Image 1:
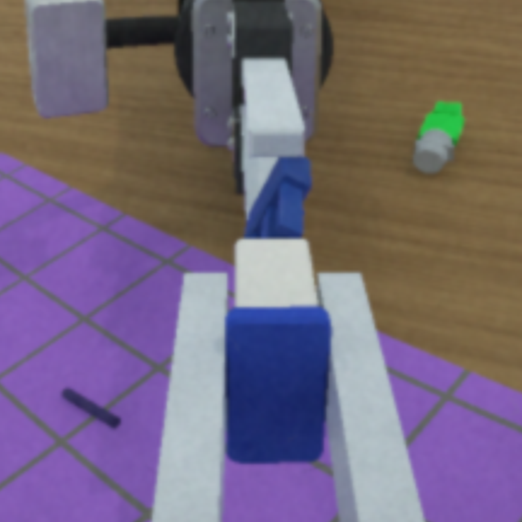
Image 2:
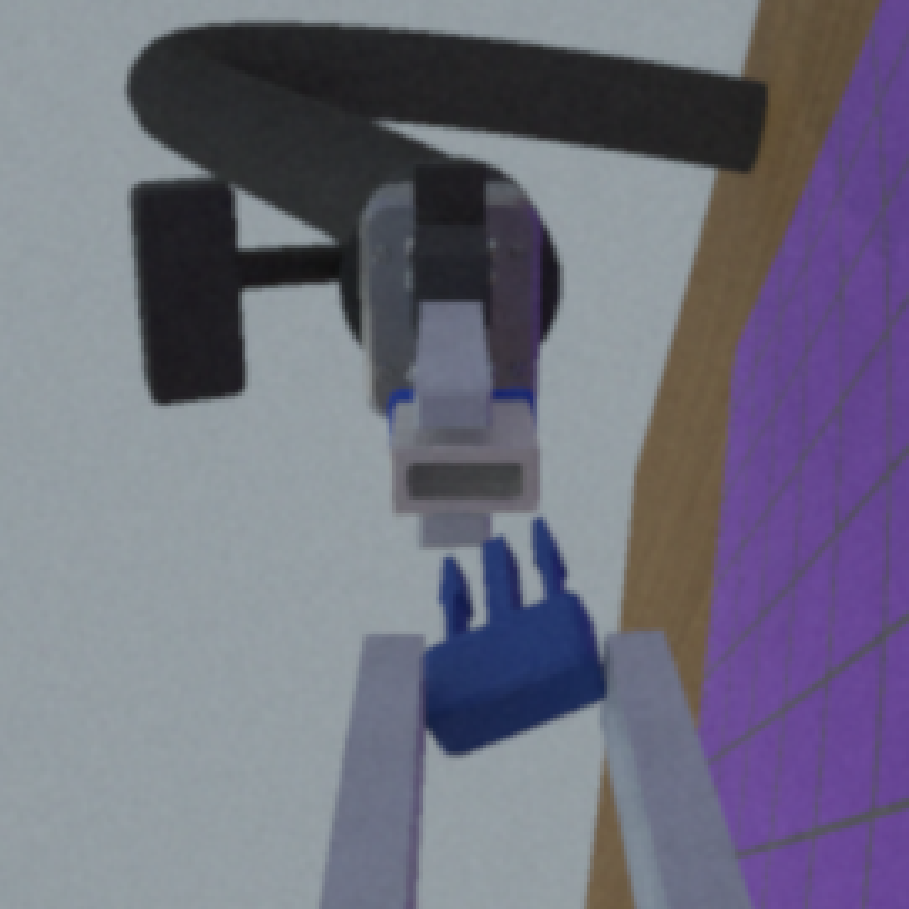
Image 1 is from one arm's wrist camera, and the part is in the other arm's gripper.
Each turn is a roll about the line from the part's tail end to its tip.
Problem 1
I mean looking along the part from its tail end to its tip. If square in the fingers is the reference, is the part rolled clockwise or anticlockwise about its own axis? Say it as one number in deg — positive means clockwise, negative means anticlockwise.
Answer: -25

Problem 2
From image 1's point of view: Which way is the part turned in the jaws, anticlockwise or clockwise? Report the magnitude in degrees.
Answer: 25° clockwise
